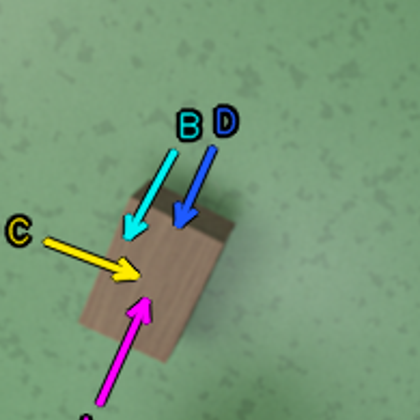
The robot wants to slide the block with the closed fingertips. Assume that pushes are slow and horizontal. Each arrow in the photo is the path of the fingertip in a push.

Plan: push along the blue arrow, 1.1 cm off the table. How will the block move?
It slides along with almost no turn.
